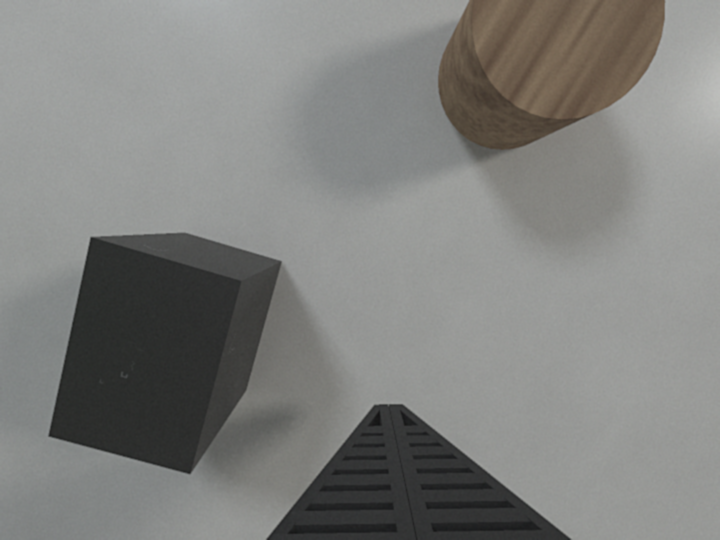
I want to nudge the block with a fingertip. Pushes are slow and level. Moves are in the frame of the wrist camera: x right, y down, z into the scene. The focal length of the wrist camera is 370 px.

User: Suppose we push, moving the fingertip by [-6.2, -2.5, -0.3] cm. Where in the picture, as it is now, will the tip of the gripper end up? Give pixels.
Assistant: [203, 342]

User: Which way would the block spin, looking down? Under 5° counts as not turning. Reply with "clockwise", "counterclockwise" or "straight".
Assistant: straight

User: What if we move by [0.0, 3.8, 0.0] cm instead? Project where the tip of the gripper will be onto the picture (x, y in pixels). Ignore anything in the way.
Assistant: [388, 522]

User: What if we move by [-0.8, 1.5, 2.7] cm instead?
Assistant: [364, 424]
